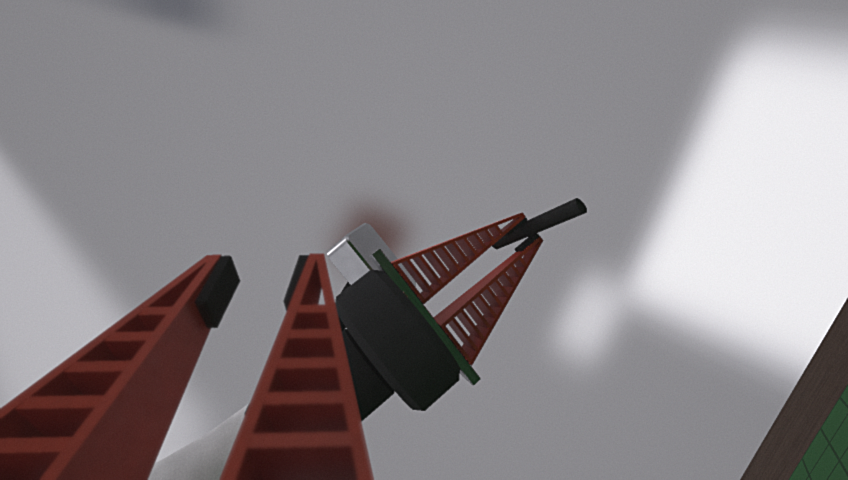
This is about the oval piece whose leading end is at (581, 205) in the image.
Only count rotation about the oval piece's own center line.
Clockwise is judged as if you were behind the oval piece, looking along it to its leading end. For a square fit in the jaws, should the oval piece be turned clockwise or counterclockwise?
Counterclockwise

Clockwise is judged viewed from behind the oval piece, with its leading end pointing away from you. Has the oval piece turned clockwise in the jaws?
Yes
